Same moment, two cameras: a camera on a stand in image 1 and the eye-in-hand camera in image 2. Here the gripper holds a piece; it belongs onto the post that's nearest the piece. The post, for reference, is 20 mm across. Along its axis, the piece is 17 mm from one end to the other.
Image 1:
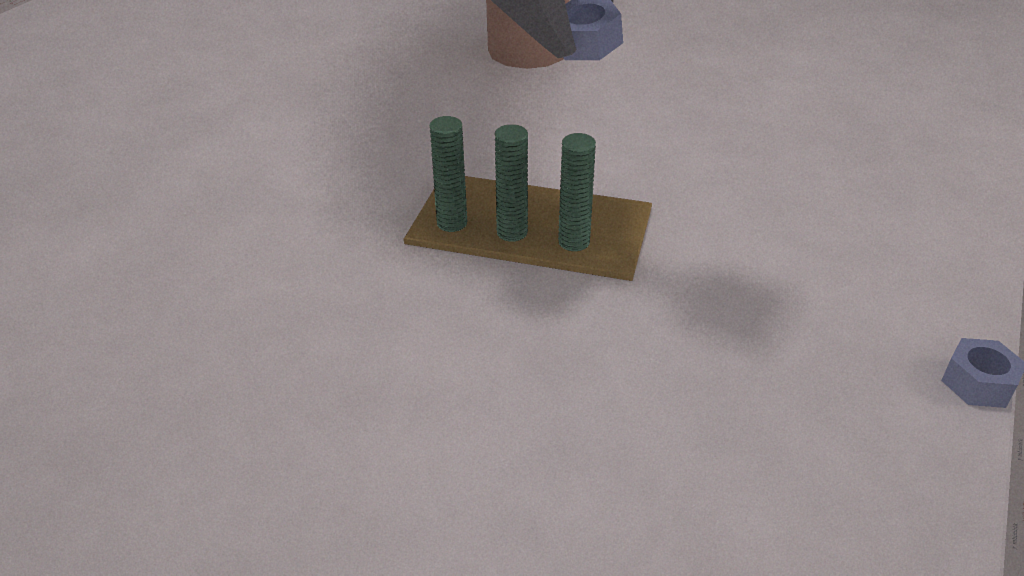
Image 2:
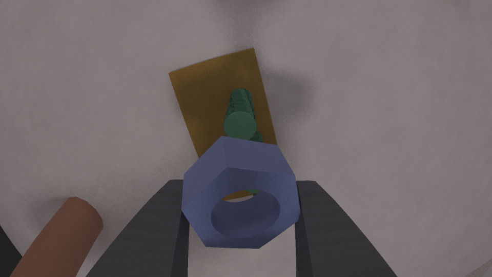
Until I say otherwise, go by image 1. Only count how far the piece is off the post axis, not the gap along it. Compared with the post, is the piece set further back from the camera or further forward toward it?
Further forward
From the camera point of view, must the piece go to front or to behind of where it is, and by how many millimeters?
To behind, 1.1 mm
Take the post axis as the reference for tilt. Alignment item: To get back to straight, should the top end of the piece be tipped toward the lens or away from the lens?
The top end should be tipped 7° away from the lens.
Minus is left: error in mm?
2.5 mm
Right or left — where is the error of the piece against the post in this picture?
Right
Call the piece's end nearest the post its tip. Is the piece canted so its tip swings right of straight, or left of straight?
Right
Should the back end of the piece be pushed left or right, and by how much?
Right, 8°
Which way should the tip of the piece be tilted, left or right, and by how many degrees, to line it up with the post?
Left, 8 degrees
